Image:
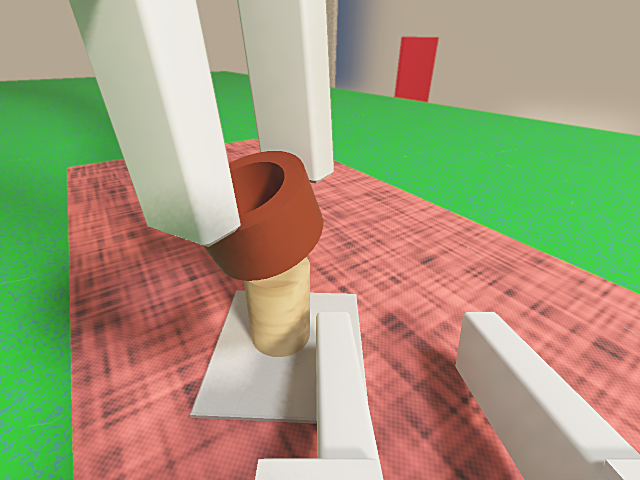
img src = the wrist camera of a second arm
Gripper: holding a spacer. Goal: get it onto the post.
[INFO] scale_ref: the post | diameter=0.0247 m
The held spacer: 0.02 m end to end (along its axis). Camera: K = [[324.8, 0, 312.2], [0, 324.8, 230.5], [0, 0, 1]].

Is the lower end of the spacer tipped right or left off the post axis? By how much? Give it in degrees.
right, 18.4°
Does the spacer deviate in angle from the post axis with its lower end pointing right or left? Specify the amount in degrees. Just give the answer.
right, 18.4°
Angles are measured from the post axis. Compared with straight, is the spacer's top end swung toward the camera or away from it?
The top end is swung toward the camera.
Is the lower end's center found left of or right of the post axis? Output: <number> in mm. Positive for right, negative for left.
-1.8
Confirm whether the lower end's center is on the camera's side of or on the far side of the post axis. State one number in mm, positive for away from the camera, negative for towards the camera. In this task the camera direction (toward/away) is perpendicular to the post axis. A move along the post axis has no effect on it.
-5.7
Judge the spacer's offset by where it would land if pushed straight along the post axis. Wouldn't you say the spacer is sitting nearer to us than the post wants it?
Yes
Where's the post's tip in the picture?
[276, 266]
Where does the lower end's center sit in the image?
[268, 234]
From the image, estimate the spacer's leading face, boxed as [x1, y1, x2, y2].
[216, 197, 323, 281]
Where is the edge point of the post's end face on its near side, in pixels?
[278, 287]
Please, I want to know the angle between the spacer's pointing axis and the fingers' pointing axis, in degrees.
19.9°
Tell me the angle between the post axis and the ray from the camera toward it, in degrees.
54.0°
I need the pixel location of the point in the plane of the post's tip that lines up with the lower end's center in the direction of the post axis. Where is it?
[272, 275]
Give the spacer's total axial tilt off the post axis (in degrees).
21.4°
